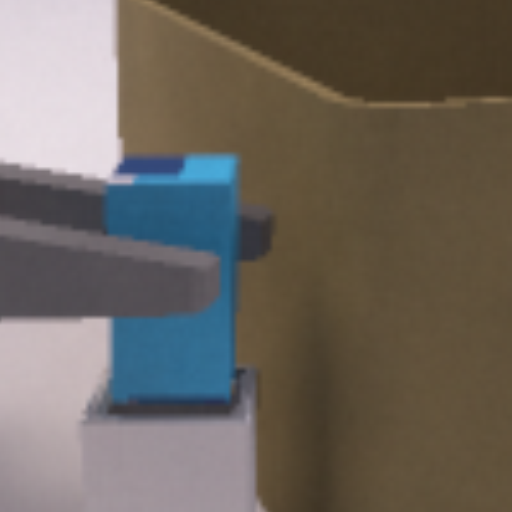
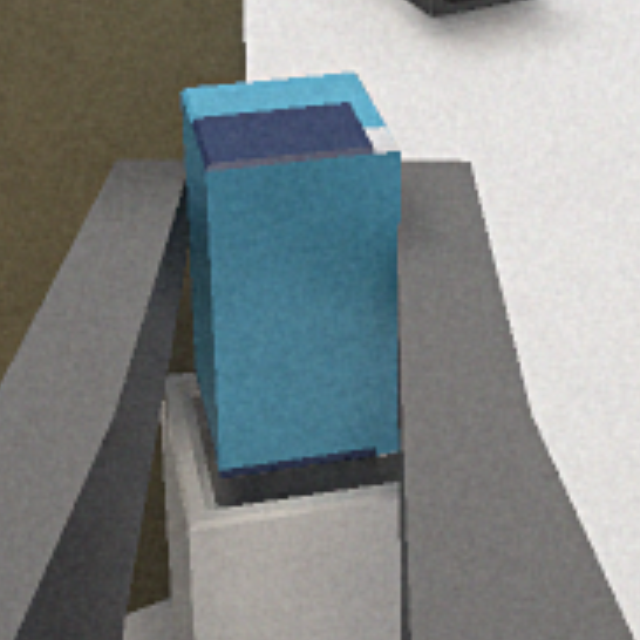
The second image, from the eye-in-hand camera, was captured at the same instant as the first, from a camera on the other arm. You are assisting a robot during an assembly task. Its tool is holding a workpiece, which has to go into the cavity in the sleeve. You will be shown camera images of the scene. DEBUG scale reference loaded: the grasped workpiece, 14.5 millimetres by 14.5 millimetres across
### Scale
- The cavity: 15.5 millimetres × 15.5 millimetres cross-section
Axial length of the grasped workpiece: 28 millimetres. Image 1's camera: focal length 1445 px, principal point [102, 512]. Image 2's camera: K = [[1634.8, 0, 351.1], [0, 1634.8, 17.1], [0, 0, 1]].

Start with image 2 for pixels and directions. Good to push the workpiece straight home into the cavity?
Yes. It's lined up and straight, so push it straight in.
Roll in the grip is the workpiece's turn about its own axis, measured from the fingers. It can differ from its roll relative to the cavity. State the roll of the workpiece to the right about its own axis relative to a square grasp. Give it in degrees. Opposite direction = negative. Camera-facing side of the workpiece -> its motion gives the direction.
14
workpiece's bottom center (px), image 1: [175, 385]
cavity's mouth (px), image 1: [172, 391]
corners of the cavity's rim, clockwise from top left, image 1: [120, 370], [237, 371], [229, 414], [103, 412]
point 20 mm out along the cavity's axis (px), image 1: [169, 237]
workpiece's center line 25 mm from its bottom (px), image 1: [173, 188]
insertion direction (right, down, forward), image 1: [0.04, 0.91, 0.42]
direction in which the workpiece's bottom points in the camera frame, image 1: [0.03, 0.91, 0.42]
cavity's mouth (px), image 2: [296, 427]
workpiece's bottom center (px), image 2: [294, 415]
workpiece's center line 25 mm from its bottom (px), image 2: [287, 144]
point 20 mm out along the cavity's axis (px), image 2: [291, 215]
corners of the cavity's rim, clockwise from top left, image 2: [190, 386], [365, 363], [410, 471], [216, 500]
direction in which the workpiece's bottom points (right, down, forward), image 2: [0.01, 0.93, 0.37]
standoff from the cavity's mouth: 0.9 mm
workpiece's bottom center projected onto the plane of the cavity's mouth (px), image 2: [294, 424]
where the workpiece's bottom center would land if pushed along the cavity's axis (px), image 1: [175, 391]
